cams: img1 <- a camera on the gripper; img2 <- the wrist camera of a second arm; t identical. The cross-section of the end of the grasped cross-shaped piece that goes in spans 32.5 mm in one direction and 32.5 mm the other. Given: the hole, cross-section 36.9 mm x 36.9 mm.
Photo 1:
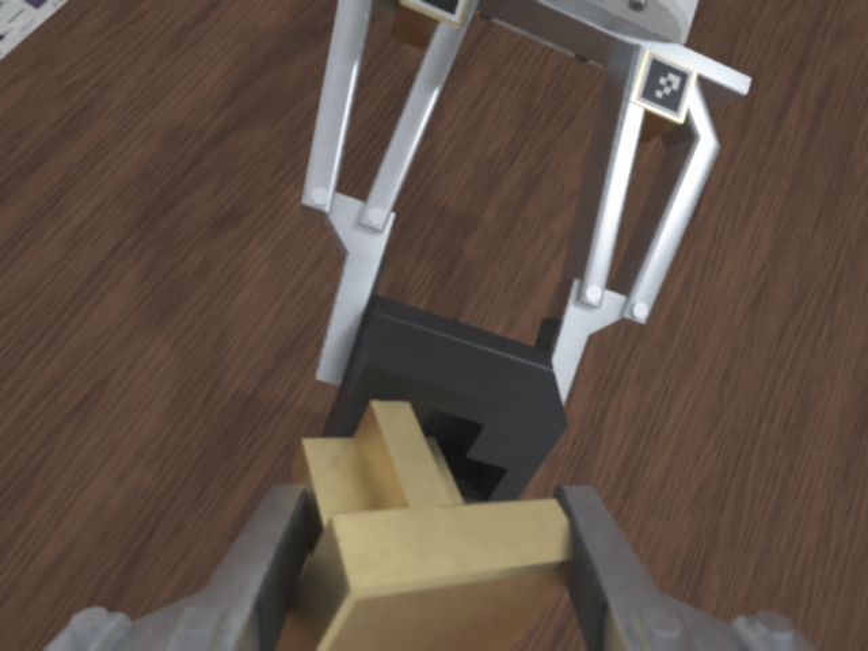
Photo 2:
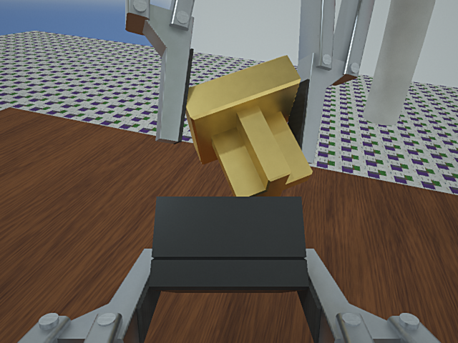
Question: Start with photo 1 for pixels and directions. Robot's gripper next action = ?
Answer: Tilt the grasped cross-shaped piece's rear end 21 deg left and 7 deg toward the camera, pivoting on its leading end. Shift the grasped cross-shaped piece 15.9 mm right and 13.1 mm away from the camera. Then slide it straight in.
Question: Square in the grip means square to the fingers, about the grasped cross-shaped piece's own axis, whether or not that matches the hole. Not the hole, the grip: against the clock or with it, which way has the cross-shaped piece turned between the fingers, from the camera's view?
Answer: with
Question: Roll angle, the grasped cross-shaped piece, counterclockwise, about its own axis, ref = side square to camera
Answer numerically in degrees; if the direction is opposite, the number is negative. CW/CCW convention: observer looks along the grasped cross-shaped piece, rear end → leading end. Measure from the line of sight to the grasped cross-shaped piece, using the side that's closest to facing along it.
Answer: -30
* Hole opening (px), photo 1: (430, 467)
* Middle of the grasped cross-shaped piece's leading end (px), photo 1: (364, 449)
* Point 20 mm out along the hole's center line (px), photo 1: (429, 534)
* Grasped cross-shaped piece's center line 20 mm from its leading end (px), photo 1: (390, 524)
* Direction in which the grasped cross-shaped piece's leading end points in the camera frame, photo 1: [-0.34, -0.63, 0.69]
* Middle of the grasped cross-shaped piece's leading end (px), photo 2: (275, 190)
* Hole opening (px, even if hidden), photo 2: (229, 214)
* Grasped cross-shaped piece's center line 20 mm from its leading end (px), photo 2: (255, 149)
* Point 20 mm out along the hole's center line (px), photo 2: (229, 170)
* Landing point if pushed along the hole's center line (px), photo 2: (276, 209)
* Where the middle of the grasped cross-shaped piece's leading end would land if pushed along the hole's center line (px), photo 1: (368, 425)
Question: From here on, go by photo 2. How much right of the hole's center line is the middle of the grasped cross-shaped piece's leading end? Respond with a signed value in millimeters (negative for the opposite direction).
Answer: 19.6
